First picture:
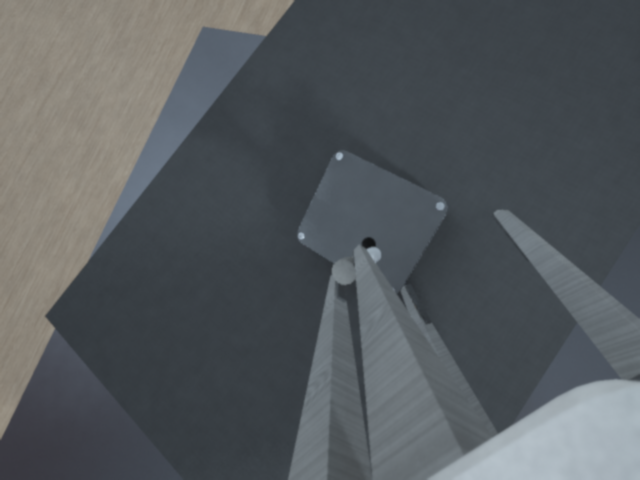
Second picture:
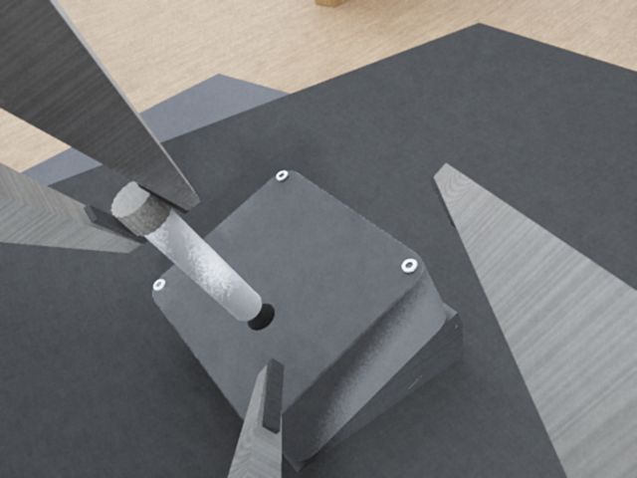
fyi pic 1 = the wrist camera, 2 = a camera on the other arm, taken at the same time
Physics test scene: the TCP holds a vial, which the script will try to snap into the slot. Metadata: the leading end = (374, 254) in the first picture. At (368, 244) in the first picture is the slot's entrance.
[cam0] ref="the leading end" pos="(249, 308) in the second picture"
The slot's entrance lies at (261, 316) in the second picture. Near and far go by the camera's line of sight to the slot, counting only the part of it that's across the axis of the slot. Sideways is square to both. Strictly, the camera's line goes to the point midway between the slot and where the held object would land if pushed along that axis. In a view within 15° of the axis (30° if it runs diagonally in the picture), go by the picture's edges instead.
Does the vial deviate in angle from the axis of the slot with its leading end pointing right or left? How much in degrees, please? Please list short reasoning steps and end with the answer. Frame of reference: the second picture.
Leading end at (249, 308)
50 mm back along its center line: (148, 213)
If it were straight, that would be at (157, 207)
The difference has a component of 10.7 px left
At about 3.93 px/mm, that's 10.7 / 3.93 = 2.7 mm
Its back end leans asin(2.7 / 50) = 3° that way, so its leading end points right
=> 3 degrees right
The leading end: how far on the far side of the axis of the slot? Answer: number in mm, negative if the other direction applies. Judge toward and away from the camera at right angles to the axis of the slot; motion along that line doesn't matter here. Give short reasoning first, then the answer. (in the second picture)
The second picture: leading end at (249, 308), slot at (261, 316)
The first picture: leading end at (374, 254), slot at (368, 244)
Let g be the gap along the axis, d the offset away from the second picture's camera, and s the offset to the right in the second picture
s ≈ -1.0 mm
In the second picture it looks 4.4 mm out along the axis: 0.69 g + 0.73 d = 4.4
In the first picture it looks 7.4 mm across the axis (down is positive): -0.74 d - 0.67 s = 7.4
Solving: g = 16.0 mm, d = -9.1 mm
=> -9.1
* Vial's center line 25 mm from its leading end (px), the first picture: (362, 261)
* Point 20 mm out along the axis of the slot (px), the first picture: (361, 246)
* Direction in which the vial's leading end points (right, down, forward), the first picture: [0.38, -0.11, 0.92]
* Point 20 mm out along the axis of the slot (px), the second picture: (232, 284)
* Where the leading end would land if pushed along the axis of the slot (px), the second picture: (272, 333)
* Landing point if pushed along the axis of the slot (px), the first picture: (379, 252)
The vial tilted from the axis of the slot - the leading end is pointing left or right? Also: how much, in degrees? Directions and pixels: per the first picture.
2 degrees right
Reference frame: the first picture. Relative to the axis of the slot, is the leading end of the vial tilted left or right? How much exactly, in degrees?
2 degrees right
